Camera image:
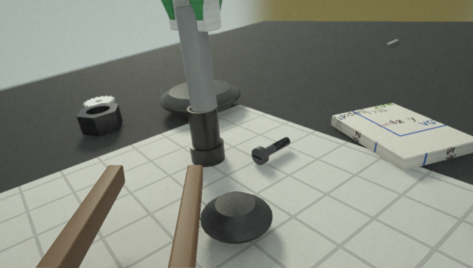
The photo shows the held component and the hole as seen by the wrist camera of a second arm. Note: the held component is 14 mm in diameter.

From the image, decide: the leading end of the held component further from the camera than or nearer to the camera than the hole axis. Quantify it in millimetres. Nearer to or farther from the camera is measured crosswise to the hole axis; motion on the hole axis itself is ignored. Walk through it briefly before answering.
Tip at [204, 107], hole at [201, 107]
Gap along the axis ≈ 9.9 mm
Pushed straight in, it lands at [206, 124]
Its miss has a component of 16.9 px nearer to the camera
Scale that way ≈ 0.64 px/mm
Offset = 16.9 / 0.64 = 26.4 mm
=> nearer, 26.4 mm
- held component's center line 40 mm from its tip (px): [192, 26]
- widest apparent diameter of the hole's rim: 25 px
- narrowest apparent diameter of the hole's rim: 9 px
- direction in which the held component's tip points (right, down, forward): [0.12, 0.87, 0.48]
